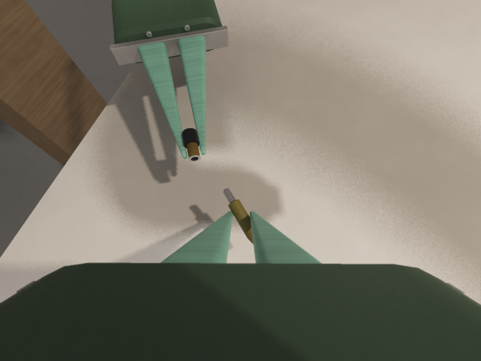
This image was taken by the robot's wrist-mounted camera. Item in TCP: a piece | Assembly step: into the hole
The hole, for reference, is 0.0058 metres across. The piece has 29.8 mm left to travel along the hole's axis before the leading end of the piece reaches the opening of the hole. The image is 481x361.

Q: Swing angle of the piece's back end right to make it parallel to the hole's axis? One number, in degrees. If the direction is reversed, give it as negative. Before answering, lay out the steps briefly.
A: Tip at x=225, y=189
30 mm back along its center line: x=247, y=226
If it were straight, that would be at x=235, y=230
The difference has a component of 13.3 px right
At about 1.49 px/mm, that's 13.3 / 1.49 = 8.9 mm
Its back end leans asin(8.9 / 30) = 17° that way, so its tip points left
So: -17
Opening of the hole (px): x=194, y=158
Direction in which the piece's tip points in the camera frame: [-0.51, -0.83, 0.22]
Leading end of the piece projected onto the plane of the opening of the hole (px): x=216, y=153
